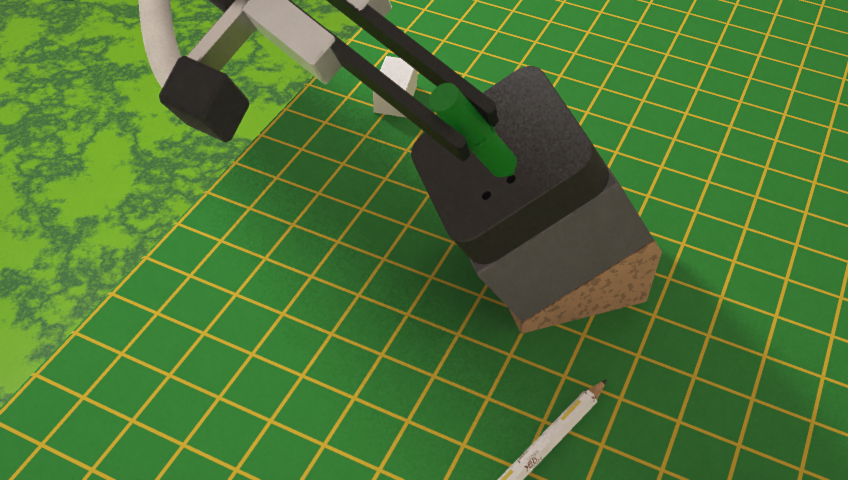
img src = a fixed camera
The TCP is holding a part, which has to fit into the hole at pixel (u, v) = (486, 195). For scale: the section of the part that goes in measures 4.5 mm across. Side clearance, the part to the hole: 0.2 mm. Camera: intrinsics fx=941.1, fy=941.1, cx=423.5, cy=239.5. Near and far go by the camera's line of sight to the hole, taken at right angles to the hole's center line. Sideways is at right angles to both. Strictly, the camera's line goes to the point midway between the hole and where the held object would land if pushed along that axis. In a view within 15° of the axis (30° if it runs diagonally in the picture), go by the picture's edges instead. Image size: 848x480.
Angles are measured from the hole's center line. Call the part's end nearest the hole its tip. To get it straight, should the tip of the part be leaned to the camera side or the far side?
Lean it 6° to the camera side.
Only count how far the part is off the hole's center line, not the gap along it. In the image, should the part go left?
Yes
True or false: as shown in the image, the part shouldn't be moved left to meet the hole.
False
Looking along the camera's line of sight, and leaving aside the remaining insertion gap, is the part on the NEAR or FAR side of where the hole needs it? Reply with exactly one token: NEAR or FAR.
NEAR
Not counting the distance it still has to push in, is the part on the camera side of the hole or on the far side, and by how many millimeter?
On the camera side, 11.7 mm.
